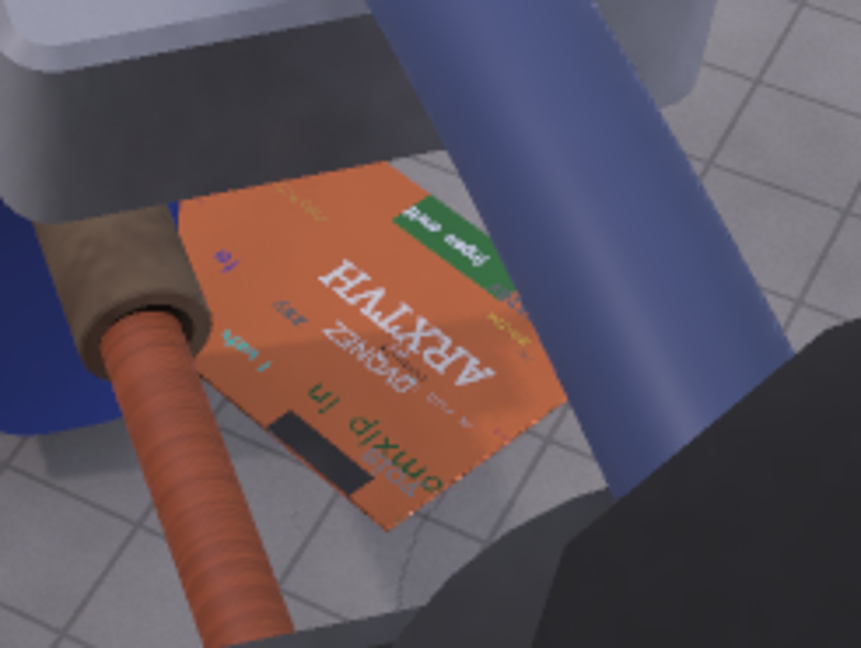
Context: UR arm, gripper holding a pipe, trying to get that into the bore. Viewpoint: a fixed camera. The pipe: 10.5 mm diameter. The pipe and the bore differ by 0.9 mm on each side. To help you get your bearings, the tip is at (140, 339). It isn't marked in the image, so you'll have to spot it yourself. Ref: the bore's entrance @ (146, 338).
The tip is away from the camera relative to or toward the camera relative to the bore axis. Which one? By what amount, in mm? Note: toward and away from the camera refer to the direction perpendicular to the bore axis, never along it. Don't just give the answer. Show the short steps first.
Tip at (140, 339), bore at (146, 338)
Gap along the axis ≈ 0.3 mm
Pushed straight in, it lands at (139, 337)
Its miss has a component of 3.5 px toward the camera
Scale that way ≈ 5.18 px/mm
Offset = 3.5 / 5.18 = 0.7 mm
Answer: toward, 0.7 mm
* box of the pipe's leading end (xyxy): [100, 311, 181, 367]
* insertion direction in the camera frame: [-0.18, -0.64, 0.75]
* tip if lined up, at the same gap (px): (147, 340)
